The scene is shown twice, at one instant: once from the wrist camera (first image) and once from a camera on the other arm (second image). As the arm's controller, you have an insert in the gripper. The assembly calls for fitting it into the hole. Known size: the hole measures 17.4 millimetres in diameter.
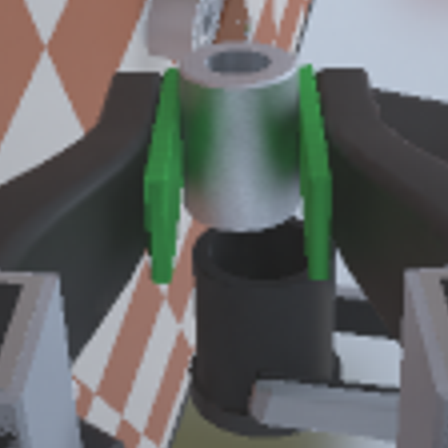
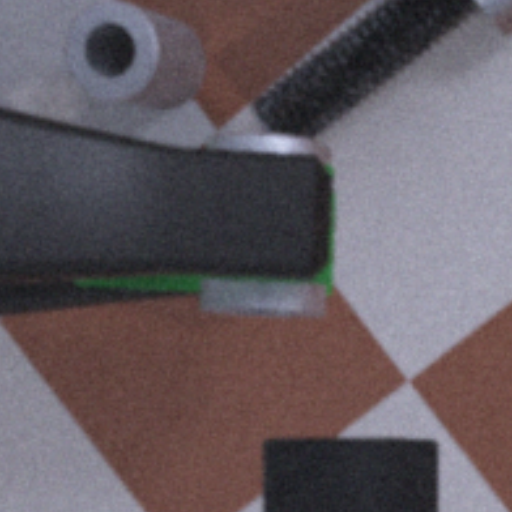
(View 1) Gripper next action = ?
Move the insert 3.1 mm to the right and 11.7 mm further from the camera. Then guide it straight in.

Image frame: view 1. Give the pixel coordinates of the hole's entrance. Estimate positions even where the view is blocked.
[264, 249]

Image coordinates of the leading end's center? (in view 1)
[242, 201]

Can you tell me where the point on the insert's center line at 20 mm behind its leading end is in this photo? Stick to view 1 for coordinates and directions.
[238, 75]

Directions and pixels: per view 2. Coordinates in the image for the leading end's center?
[262, 312]

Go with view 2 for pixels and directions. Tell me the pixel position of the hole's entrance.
[351, 439]

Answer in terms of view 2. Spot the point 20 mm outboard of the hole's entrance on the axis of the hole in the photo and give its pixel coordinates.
[352, 284]

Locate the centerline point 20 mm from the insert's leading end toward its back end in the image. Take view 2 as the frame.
[268, 159]

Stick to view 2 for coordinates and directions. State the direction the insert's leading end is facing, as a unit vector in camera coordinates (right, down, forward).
[-0.04, 1.00, -0.01]

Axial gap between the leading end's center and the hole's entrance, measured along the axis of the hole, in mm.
16.4 mm

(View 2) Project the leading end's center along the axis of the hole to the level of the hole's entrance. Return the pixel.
[261, 438]

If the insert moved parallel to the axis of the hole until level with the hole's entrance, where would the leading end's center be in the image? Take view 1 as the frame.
[244, 292]

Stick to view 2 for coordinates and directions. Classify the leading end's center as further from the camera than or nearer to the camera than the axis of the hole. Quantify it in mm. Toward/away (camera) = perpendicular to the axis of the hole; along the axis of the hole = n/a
further, 3.5 mm

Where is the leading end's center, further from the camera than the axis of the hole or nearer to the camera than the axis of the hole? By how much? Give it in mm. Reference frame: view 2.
further, 3.5 mm
